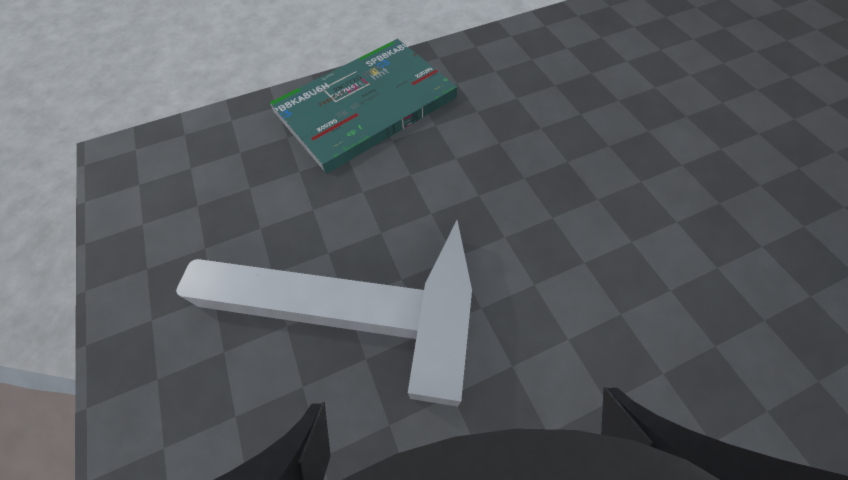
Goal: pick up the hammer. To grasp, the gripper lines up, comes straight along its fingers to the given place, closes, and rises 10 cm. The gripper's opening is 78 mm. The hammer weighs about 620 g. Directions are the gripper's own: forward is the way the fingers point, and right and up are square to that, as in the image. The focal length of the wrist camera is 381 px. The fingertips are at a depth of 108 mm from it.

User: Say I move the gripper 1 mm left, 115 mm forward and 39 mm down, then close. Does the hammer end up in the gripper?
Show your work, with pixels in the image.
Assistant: Open fingertips: (375, 355) and (505, 348)
Their height above the table: 13 mm
Way in: clear.
The fingers overlap it by 27 mm from their tips.
Width at the pads: 33 mm
Once gripped, the pads press on it head-on.
Weight: about 620 g
Center of mass: (431, 320)
The pads can hold that.
Answer: Yes.
